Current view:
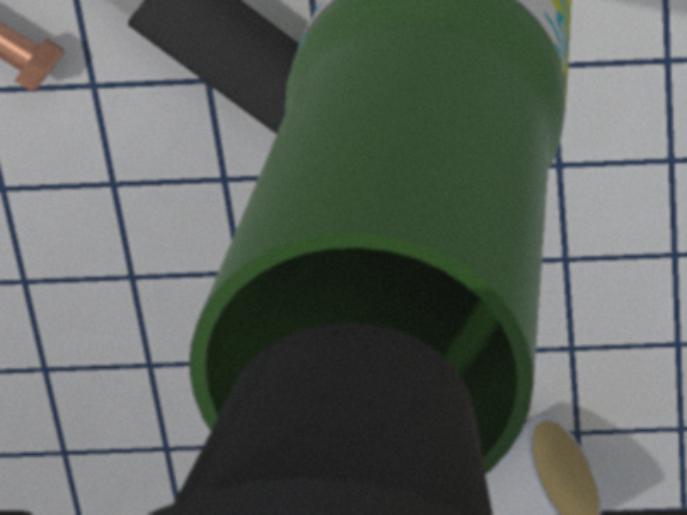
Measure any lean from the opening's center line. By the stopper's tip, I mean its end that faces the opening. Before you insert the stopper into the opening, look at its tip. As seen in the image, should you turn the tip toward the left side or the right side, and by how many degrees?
The right side, 4 degrees
